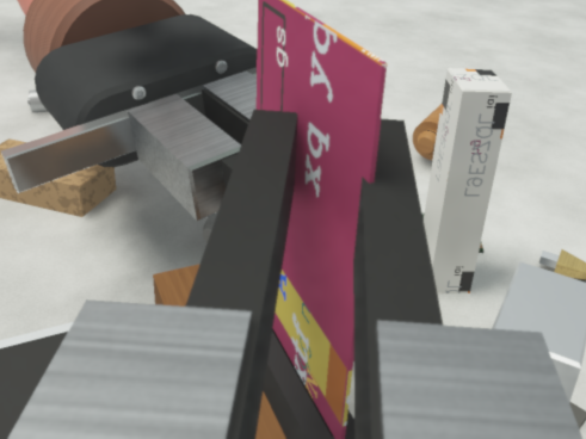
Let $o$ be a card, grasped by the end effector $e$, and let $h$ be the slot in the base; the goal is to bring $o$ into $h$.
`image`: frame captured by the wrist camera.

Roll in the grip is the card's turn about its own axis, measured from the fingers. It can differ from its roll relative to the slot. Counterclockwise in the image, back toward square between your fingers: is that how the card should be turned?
No

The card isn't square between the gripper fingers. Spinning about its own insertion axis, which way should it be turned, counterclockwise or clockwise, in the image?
clockwise

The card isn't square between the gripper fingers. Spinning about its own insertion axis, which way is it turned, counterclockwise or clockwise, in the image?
counterclockwise

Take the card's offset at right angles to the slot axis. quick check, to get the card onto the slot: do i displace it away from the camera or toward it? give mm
away from the camera, 3.3 mm

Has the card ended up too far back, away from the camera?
No

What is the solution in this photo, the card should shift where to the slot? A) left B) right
A

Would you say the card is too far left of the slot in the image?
No
